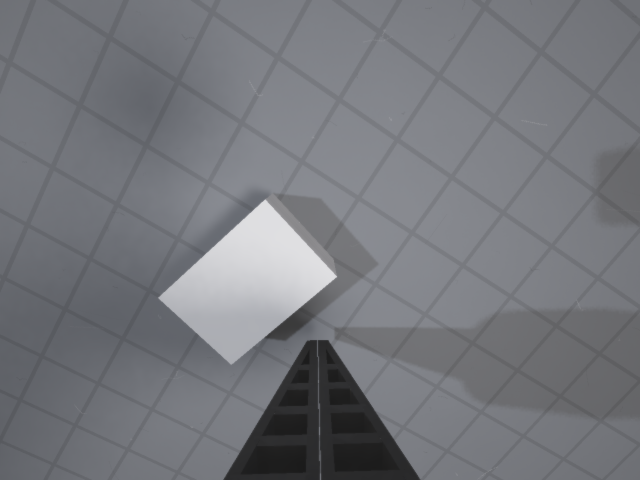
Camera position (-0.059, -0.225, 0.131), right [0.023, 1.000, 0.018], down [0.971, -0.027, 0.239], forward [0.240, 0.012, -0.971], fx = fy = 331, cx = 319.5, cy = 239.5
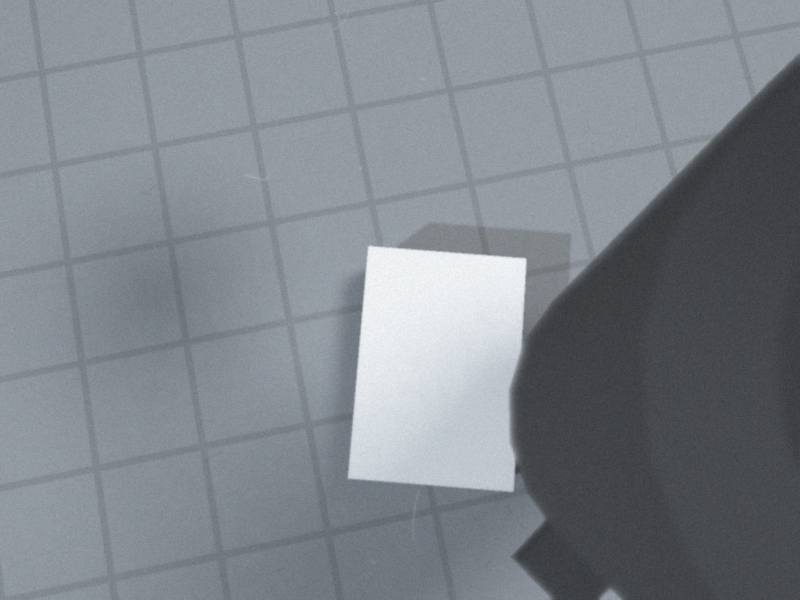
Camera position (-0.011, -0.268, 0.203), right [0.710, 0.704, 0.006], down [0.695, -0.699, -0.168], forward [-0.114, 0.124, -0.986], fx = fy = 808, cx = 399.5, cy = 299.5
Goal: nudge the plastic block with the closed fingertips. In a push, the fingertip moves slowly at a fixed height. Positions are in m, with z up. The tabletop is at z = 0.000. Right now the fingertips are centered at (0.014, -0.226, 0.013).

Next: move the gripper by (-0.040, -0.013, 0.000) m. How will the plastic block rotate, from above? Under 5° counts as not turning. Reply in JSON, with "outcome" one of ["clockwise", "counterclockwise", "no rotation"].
{"outcome": "counterclockwise"}

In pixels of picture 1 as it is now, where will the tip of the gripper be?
(280, 252)

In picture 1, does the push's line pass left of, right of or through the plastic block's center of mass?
Right of it

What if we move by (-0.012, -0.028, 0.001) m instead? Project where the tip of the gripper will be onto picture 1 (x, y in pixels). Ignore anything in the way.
(245, 321)

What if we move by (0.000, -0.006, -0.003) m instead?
(302, 342)

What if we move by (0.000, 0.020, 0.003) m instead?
(370, 349)

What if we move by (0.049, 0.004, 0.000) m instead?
(330, 446)
